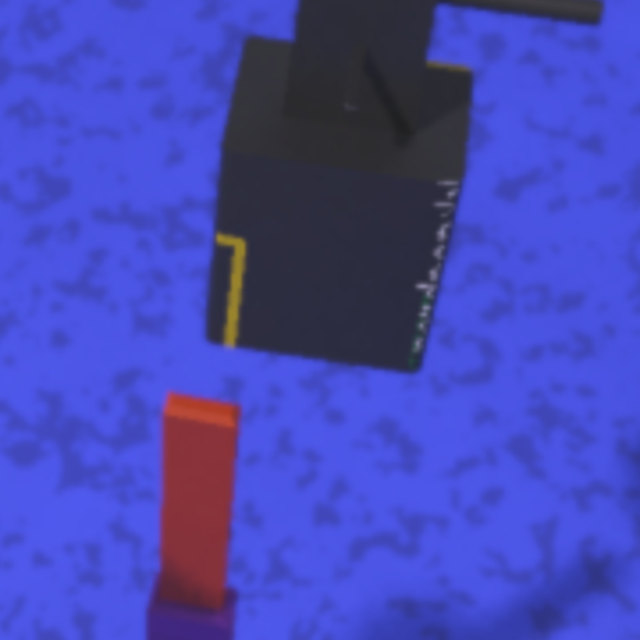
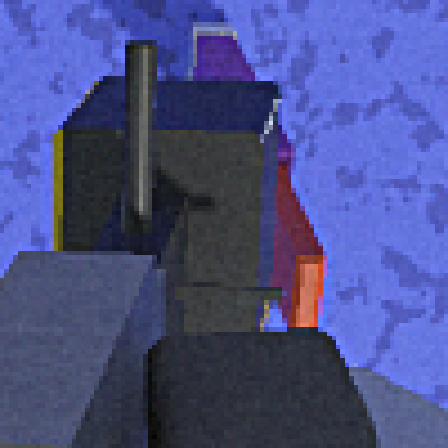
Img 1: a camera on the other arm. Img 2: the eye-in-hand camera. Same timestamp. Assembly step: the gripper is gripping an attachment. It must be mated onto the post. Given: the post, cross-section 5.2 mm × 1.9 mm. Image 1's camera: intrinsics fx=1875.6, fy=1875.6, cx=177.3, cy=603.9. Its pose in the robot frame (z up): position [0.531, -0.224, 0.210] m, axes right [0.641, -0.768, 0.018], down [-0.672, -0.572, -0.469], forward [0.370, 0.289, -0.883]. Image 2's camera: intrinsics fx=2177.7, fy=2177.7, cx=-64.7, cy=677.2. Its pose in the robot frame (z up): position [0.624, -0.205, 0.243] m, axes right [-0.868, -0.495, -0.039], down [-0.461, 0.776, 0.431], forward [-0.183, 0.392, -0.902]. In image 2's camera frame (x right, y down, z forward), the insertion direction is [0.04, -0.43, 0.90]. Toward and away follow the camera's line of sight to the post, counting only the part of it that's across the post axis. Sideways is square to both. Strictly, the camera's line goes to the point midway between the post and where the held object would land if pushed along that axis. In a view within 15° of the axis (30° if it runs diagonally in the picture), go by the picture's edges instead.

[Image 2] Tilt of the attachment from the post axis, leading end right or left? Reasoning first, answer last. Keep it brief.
Leading end at [182, 198]
30 mm back along its center line: [125, 328]
If it were straight, that would be at [219, 336]
The difference has a component of 86.2 px left
At about 19.93 px/mm, that's 86.2 / 19.93 = 4.3 mm
Its tail end leans asin(4.3 / 30) = 8° that way, so its leading end points right
=> right
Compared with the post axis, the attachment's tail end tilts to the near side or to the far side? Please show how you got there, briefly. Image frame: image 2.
Leading end at [182, 198]
30 mm back along its center line: [125, 328]
If it were straight, that would be at [219, 336]
The difference has a component of 38.4 px to the near side
At about 18.99 px/mm, that's 38.4 / 18.99 = 2.0 mm
Its tail end leans asin(2.0 / 30) = 4° that way, so its leading end points to the far side
=> near side
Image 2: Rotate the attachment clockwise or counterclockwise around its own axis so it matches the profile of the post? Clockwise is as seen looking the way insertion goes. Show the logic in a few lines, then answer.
Across its leading end, its midline runs from [90, 196] to [276, 201]
Matched to the post, that would run from [90, 191] to [275, 206]
So it's rolled about 3° counterclockwise
=> clockwise
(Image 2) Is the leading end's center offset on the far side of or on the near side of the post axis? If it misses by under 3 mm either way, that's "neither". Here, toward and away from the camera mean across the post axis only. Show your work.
Image 2: leading end at [182, 198], post at [307, 296]
Image 1: leading end at [320, 303], post at [202, 405]
Let g be the gap along the axis, d the offset away from image 2's camera, and s the offset to the right in image 2
s ≈ -5.4 mm
In image 2 it looks -8.8 mm out along the axis: 0.29 g + 0.95 d + 0.06 s = -8.8
In image 1 it looks 7.5 mm out along the axis: 0.56 g - 0.21 d - 0.8 s = 7.5
Solving: g = 2.1 mm, d = -9.6 mm
=> near side
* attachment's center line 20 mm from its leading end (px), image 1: [357, 63]
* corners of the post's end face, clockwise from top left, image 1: [174, 393], [233, 405], [231, 416], [171, 405]
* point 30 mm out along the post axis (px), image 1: [218, 94]
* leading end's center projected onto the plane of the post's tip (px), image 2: [180, 191]
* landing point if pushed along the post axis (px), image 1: [317, 320]
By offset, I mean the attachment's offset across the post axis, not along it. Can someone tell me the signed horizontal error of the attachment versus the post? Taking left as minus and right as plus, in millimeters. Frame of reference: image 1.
+7.4 mm
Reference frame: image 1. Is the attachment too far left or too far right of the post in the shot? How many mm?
Right, 7.4 mm
